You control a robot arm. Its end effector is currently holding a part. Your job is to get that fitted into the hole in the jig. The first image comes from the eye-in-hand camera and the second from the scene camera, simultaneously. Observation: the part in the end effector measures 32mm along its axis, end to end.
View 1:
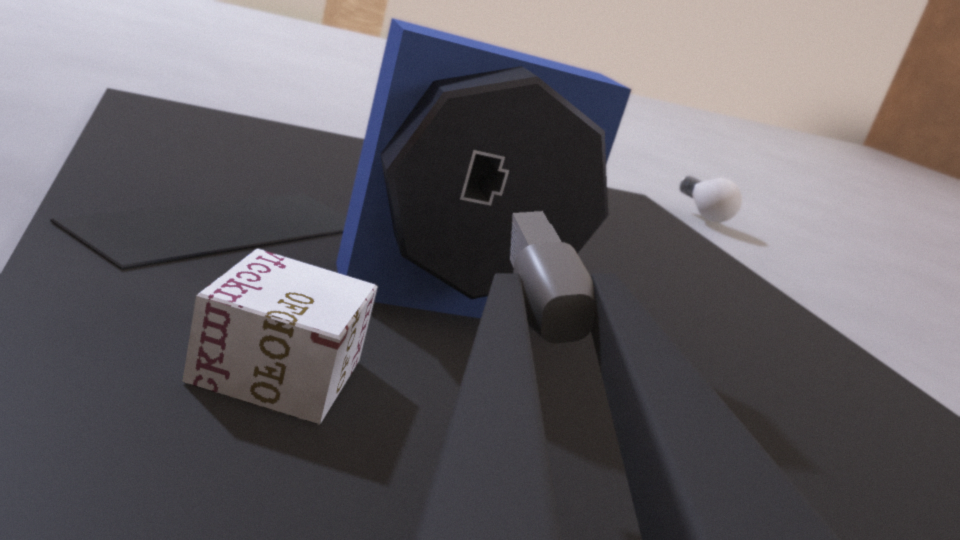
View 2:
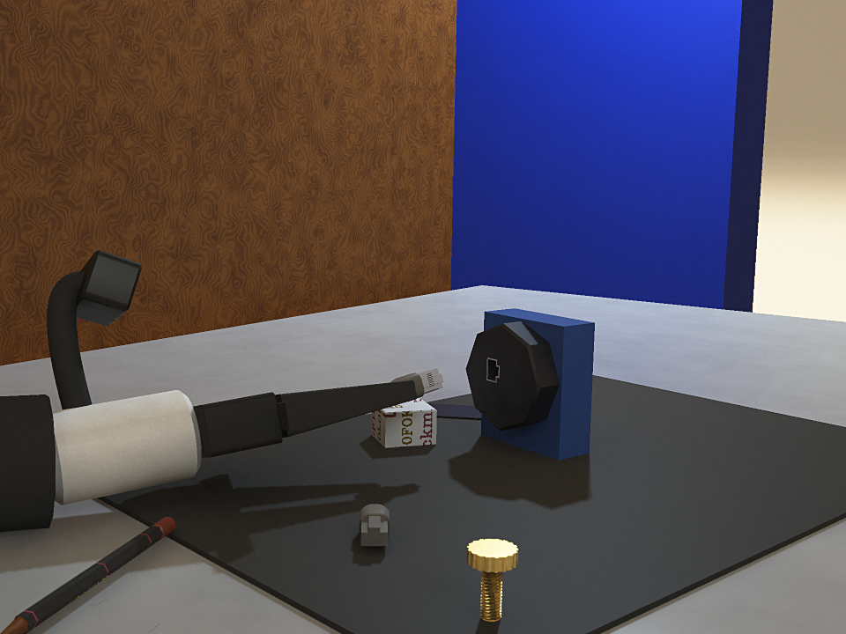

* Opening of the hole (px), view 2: [491, 370]
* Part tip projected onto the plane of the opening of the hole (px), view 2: [491, 369]
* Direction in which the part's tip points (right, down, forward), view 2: [0.77, -0.22, 0.60]

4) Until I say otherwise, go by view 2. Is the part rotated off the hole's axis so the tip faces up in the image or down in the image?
Up

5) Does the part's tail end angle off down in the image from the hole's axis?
Yes
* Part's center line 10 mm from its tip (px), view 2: [423, 382]
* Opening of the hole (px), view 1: [482, 178]
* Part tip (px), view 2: [436, 378]

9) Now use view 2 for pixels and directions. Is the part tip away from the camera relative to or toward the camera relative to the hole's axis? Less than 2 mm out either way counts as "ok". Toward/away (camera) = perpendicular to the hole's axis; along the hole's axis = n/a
ok
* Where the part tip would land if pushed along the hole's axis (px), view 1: [482, 177]

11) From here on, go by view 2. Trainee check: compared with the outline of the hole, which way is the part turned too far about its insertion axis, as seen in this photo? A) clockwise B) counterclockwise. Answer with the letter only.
B

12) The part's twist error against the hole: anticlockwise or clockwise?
The twist error is anticlockwise.
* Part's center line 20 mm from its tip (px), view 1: [550, 284]
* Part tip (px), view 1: [525, 235]
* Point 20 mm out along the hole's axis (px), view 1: [500, 202]
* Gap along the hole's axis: 42.3 mm
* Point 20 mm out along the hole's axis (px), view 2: [466, 374]

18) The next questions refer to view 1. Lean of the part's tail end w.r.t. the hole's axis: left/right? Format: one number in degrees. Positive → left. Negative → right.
1
